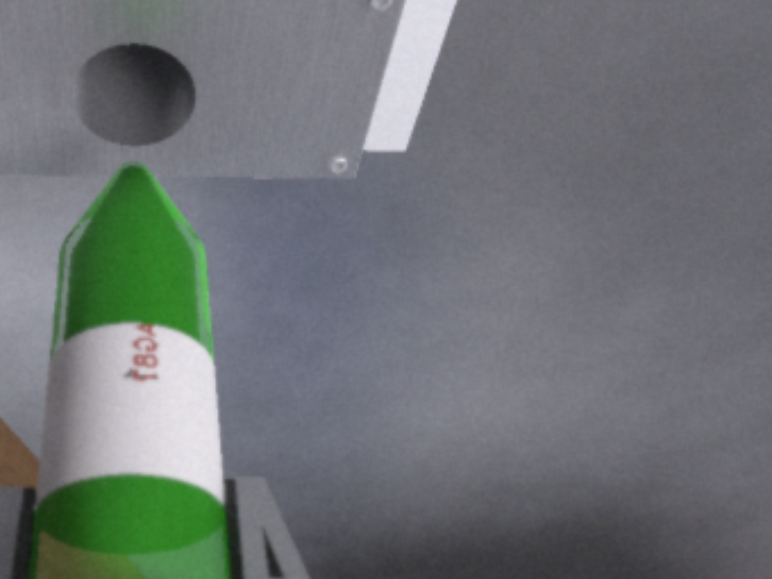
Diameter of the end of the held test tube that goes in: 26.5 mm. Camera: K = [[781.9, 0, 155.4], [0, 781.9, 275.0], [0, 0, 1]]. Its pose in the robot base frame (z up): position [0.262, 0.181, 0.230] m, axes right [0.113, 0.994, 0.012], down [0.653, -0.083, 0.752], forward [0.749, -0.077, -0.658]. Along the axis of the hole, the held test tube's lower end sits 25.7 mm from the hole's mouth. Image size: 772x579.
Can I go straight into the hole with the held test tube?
Yes. It's lined up and straight, so guide it straight in.

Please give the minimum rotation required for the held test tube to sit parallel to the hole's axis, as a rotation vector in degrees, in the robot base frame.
[0, 0, 0]

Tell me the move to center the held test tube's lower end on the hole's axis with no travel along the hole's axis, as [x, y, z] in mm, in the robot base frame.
[0.3, 0.0, 0.0]

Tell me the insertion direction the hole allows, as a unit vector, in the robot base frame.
[0.00, 0.00, -1.00]
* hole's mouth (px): [134, 97]
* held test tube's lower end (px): [133, 173]
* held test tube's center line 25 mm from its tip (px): [132, 266]
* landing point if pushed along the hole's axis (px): [134, 96]
